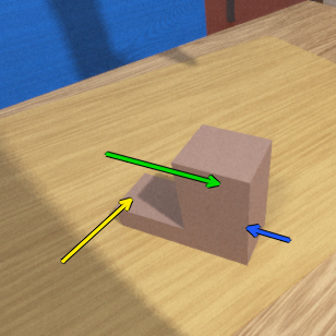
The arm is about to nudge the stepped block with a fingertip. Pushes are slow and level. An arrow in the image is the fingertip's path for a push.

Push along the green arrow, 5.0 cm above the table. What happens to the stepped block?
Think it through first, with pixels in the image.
The push goes from (107, 154) to (217, 183).
In the image, it goes mostly right.
The center of mass is at (209, 201). Projected to the push's height, it's at (206, 169).
The push's line passes below the center of mass.
Pushing right, below the center of mass, turns it counterclockwise.
Answer: It slides, and turns counterclockwise by about 35° (seen from above).
